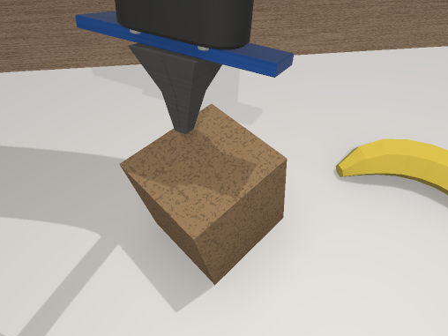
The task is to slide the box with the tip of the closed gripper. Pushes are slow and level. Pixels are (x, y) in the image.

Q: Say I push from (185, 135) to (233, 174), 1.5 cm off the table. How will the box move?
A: It slides, and turns clockwise by about 25° (seen from above).

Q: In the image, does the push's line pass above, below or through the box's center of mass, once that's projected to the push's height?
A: Above it

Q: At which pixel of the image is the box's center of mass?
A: (213, 194)

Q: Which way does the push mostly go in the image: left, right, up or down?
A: right
